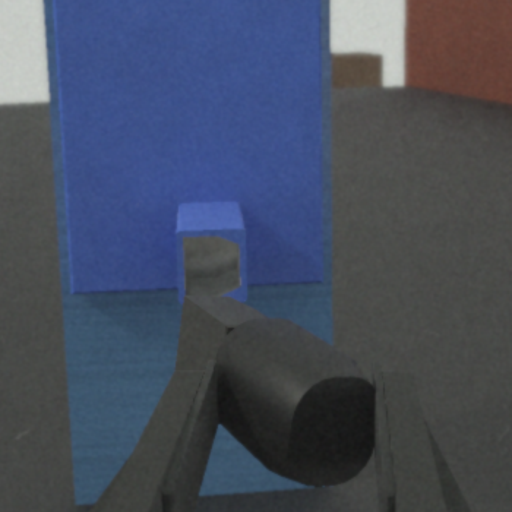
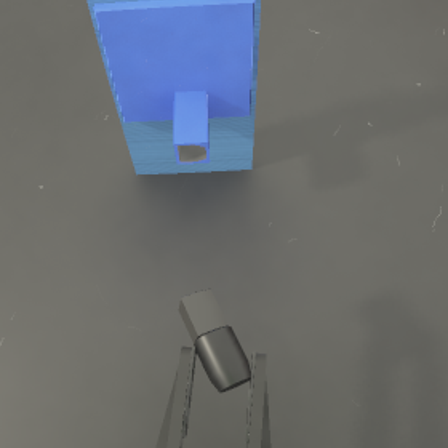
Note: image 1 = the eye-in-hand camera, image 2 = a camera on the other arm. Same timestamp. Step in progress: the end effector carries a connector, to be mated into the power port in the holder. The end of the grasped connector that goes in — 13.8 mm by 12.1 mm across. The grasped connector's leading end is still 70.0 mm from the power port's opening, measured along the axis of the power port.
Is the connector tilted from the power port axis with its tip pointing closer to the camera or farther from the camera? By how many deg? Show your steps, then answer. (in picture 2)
If it were straight, the connector would be seen about 74° from end-on
It's seen about 73° from end-on
Its back end leans 74 - 73 = 1° closer to the camera, so its tip points farther from the camera
=> farther, 1 deg

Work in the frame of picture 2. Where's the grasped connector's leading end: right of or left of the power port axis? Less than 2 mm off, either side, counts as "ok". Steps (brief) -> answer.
Tip at (194, 298), power port at (192, 153)
Gap along the axis ≈ 70.0 mm
Pushed straight in, it lands at (190, 143)
Its miss has a component of 1.8 px left
Scale that way ≈ 2.24 px/mm
Offset = 1.8 / 2.24 = 0.8 mm
=> ok

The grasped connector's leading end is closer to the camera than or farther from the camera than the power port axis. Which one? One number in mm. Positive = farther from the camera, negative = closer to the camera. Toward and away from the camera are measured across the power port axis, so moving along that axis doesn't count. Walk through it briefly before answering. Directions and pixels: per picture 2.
Picture 2: tip at (194, 298), power port at (192, 153)
Picture 1: tip at (215, 340), power port at (212, 266)
Let g be the gap along the axis, d the offset away from picture 2's camera, and s the offset to the right in picture 2
s ≈ -0.8 mm
In picture 2 it looks 54.6 mm out along the axis: 0.85 g + 0.53 d = 54.6
In picture 1 it looks 11.1 mm out along the axis: 0.28 g + 0.96 d + 0.07 s = 11.1
Solving: g = 69.7 mm, d = -8.7 mm
=> -8.7

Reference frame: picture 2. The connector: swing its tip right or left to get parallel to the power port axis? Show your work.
Tip at (194, 298)
30 mm back along its center line: (228, 369)
If it were straight, that would be at (197, 376)
The difference has a component of 31.3 px right
At about 2.84 px/mm, that's 31.3 / 2.84 = 11.0 mm
Its back end leans asin(11.0 / 30) = 22° that way, so its tip points left
=> right

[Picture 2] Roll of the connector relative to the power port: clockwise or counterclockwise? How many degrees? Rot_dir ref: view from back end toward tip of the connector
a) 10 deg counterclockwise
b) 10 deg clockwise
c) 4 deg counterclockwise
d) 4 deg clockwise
b
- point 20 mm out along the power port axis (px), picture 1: (213, 293)
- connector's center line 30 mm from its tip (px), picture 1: (309, 411)
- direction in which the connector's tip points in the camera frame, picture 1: [-0.49, -0.16, 0.86]
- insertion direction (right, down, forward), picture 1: [-0.13, -0.20, 0.97]
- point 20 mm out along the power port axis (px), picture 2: (193, 192)
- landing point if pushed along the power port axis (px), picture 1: (209, 230)
